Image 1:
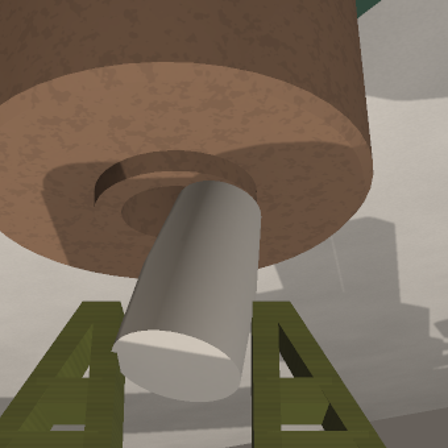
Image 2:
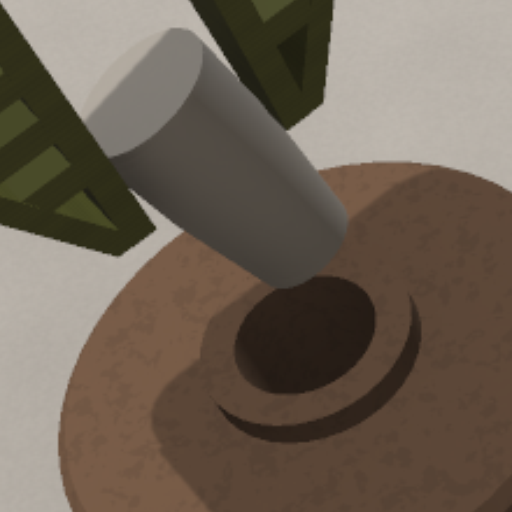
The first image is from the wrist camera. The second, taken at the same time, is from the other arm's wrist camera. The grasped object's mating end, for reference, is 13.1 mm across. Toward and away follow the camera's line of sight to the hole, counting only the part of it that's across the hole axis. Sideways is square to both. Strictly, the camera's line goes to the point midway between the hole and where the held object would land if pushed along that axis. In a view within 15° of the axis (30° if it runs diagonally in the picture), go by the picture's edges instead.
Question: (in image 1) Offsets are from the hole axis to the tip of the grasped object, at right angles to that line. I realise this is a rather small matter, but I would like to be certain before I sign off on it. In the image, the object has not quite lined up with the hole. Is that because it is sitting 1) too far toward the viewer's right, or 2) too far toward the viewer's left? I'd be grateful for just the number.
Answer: 1
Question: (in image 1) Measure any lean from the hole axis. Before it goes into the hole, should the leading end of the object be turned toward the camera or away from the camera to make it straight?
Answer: toward
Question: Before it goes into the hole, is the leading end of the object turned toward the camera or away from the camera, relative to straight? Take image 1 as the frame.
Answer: away
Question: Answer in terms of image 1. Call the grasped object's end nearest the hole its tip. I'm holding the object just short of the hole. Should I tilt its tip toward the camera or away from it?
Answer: Toward the camera.
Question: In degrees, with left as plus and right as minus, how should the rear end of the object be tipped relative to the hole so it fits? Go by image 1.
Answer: -13°
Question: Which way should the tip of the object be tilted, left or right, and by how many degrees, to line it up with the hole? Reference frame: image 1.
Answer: Left, 13 degrees
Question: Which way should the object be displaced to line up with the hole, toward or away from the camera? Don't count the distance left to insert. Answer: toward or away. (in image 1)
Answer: away
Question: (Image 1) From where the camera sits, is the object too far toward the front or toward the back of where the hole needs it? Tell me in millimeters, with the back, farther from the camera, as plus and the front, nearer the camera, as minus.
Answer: -6.4 mm
